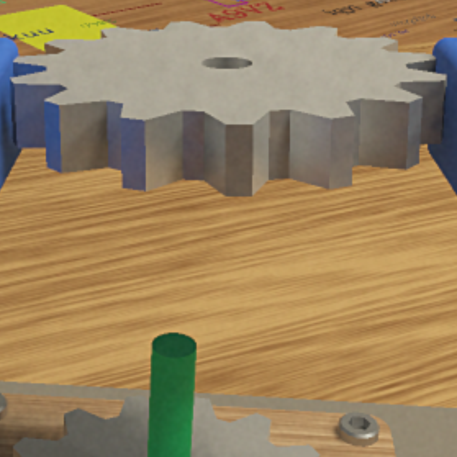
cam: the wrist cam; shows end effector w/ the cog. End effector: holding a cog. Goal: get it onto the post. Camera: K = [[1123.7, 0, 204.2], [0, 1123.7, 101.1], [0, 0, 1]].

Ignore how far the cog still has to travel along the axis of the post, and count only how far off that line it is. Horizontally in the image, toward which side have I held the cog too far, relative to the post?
The right.
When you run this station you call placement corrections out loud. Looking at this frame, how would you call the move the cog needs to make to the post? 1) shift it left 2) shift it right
1
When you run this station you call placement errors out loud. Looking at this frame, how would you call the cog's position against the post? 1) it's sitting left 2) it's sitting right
2
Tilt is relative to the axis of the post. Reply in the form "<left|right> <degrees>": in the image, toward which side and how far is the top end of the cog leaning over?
left 3
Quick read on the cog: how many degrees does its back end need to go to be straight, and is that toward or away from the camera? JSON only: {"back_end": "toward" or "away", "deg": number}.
{"back_end": "toward", "deg": 5}
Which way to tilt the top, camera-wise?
Toward the camera.
